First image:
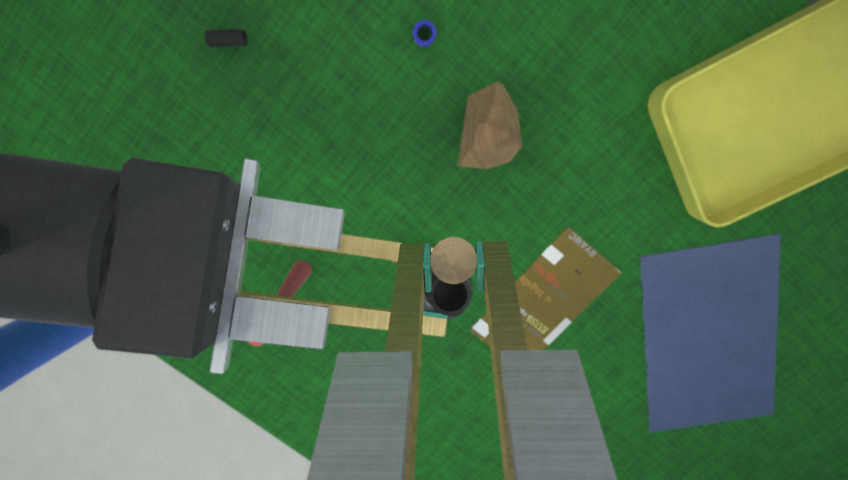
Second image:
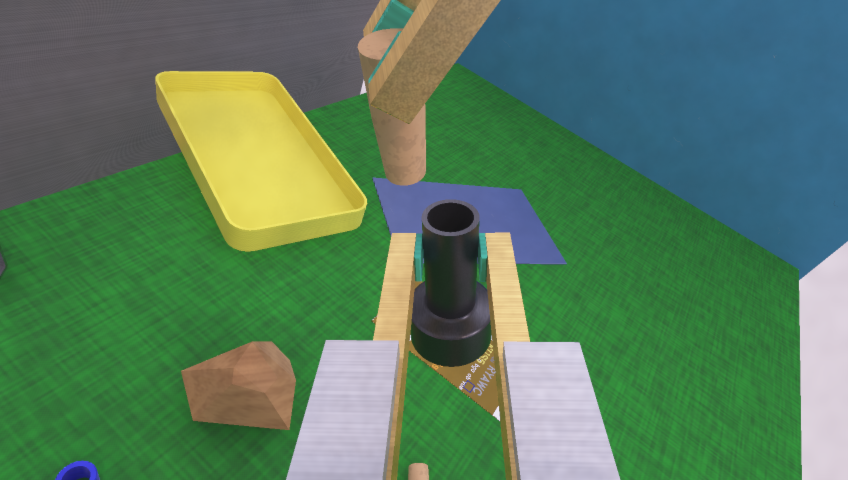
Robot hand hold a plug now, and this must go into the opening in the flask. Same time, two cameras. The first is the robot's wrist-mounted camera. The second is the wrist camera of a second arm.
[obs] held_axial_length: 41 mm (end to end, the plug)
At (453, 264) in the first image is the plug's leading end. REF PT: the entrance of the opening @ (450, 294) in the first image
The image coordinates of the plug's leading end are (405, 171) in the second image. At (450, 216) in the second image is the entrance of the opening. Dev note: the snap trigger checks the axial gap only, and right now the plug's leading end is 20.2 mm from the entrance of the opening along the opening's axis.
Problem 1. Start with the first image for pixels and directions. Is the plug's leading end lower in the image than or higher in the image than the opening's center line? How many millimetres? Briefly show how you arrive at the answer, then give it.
Tip at (453, 264), opening at (450, 294)
Gap along the axis ≈ 20.2 mm
Pushed straight in, it lands at (449, 264)
Its miss has a component of 30.3 px toward the top of the picture
Scale that way ≈ 2.15 px/mm
Offset = 30.3 / 2.15 = 14.1 mm
Answer: Higher, 14.1 mm
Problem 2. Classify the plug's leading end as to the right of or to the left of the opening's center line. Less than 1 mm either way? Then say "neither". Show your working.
Tip at (453, 264), opening at (450, 294)
Gap along the axis ≈ 20.2 mm
Pushed straight in, it lands at (449, 264)
Its miss has a component of 1.3 px left
Scale that way ≈ 2.13 px/mm
Offset = 1.3 / 2.13 = 0.6 mm
Answer: neither
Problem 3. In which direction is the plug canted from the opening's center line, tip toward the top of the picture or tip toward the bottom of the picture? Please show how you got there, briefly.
Tip at (453, 264)
30 mm back along its center line: (453, 261)
If it were straight, that would be at (463, 264)
The difference has a component of 3.1 px toward the top of the picture
At about 2.74 px/mm, that's 3.1 / 2.74 = 1.1 mm
Its back end leans asin(1.1 / 30) = 2° that way, so its tip points toward the bottom of the picture
Answer: Down
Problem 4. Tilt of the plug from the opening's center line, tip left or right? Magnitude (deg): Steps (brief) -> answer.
Tip at (453, 264)
30 mm back along its center line: (453, 261)
If it were straight, that would be at (463, 264)
The difference has a component of 9.3 px left
At about 2.73 px/mm, that's 9.3 / 2.73 = 3.4 mm
Its back end leans asin(3.4 / 30) = 7° that way, so its tip points right
Answer: Right, 7 degrees
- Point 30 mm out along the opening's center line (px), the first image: (458, 299)
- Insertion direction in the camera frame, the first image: [-0.05, 0.05, 1.00]
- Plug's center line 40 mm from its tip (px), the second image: (390, 48)
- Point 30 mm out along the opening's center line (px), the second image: (450, 139)
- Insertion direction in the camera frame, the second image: [0.04, 0.74, 0.67]
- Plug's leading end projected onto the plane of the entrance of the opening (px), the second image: (409, 221)
